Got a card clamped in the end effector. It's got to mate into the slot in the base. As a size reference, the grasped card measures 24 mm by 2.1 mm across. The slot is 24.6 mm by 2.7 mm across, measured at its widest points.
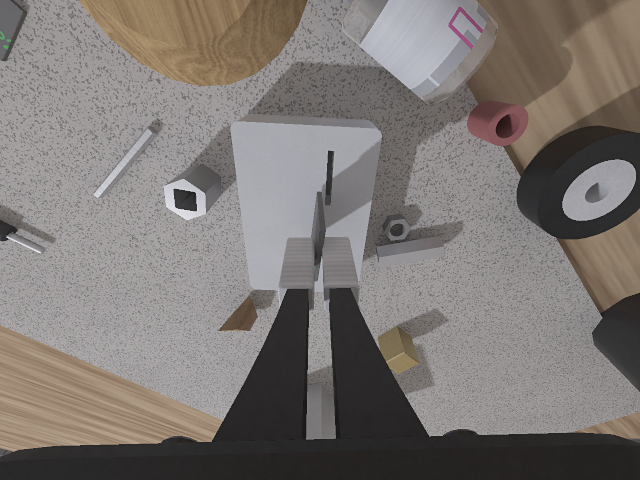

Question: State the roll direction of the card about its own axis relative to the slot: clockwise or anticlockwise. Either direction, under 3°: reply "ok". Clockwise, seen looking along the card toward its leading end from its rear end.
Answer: clockwise
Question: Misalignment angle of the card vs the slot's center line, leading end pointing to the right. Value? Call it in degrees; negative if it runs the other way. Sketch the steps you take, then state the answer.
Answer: Leading end at (316, 215)
30 mm back along its center line: (318, 254)
If it were straight, that would be at (314, 251)
The difference has a component of 4.2 px to the right
At about 2.67 px/mm, that's 4.2 / 2.67 = 1.6 mm
Its rear end leans asin(1.6 / 30) = 3° that way, so its leading end points to the left
Answer: -3
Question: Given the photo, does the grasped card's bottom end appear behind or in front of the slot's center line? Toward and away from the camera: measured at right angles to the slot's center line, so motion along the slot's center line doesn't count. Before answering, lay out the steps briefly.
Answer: Leading end at (316, 215), slot at (329, 179)
Gap along the axis ≈ 1.5 mm
Pushed straight in, it lands at (316, 213)
Its miss has a component of 34.2 px away from the viewer
Scale that way ≈ 2.07 px/mm
Offset = 34.2 / 2.07 = 16.5 mm
Answer: behind
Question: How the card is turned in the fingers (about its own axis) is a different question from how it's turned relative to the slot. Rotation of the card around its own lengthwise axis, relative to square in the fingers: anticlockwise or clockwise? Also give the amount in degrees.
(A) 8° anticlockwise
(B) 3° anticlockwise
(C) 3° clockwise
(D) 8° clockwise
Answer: D
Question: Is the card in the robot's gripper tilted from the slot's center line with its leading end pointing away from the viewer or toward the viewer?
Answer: toward
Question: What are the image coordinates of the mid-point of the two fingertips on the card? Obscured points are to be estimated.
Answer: (318, 248)
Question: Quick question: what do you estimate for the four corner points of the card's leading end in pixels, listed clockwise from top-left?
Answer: (316, 191), (321, 191), (315, 236), (311, 236)
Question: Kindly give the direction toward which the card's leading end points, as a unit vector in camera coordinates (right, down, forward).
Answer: [-0.05, -0.59, 0.81]
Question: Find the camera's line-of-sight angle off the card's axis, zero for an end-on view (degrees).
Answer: 30
